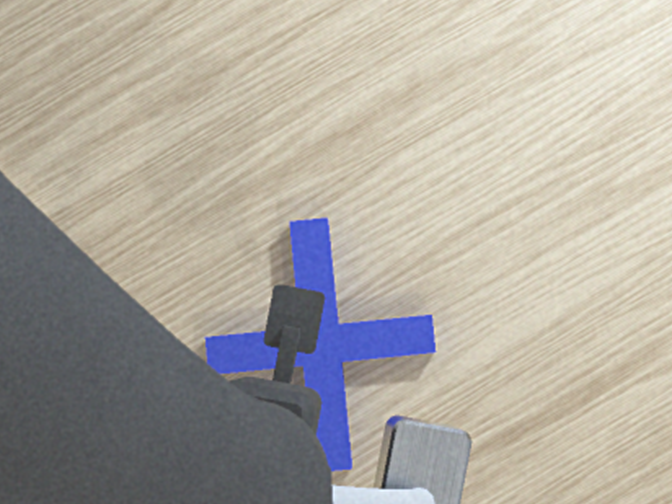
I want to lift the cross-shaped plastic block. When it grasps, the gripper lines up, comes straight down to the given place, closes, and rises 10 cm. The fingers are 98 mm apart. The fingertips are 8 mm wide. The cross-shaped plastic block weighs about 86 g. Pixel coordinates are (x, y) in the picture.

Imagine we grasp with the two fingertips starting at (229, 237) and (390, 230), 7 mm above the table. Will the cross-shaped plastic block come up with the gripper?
Yes.
